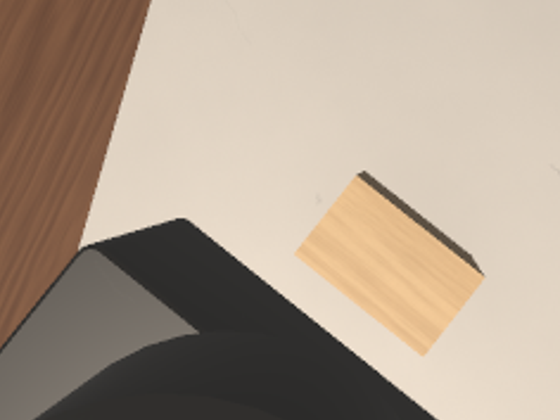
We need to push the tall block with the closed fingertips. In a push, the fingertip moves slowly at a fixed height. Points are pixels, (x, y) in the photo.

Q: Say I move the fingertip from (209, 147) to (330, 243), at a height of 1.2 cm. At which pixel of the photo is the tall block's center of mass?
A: (391, 254)

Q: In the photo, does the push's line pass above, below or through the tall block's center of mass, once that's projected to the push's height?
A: Below it

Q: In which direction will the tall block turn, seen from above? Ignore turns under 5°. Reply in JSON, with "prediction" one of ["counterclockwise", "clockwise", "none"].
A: {"prediction": "counterclockwise"}
